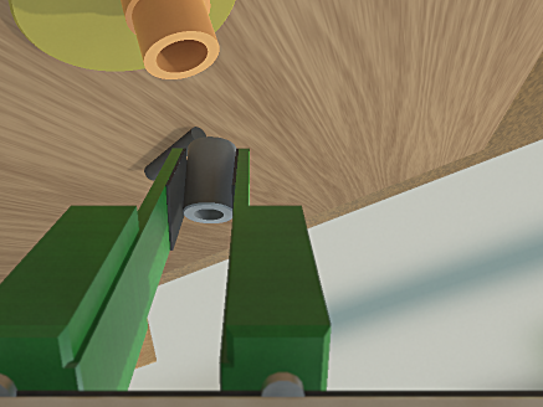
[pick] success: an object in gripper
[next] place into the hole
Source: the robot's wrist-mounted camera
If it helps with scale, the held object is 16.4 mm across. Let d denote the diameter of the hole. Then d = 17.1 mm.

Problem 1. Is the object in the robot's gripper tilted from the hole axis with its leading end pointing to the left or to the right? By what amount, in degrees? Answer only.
right, 17°
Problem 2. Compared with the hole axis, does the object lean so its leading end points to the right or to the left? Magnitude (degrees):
right, 17°
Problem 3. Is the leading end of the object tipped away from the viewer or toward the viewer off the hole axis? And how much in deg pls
away, 9°
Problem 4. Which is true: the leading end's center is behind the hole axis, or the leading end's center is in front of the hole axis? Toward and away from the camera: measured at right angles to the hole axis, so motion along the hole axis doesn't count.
behind
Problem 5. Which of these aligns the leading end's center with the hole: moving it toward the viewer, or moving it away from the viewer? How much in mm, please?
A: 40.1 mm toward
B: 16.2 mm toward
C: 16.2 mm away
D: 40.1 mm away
B
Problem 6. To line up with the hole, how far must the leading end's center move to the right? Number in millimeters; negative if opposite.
-0.5
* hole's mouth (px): [182, 56]
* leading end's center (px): [212, 149]
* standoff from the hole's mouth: 27.4 mm
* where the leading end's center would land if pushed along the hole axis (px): [191, 82]
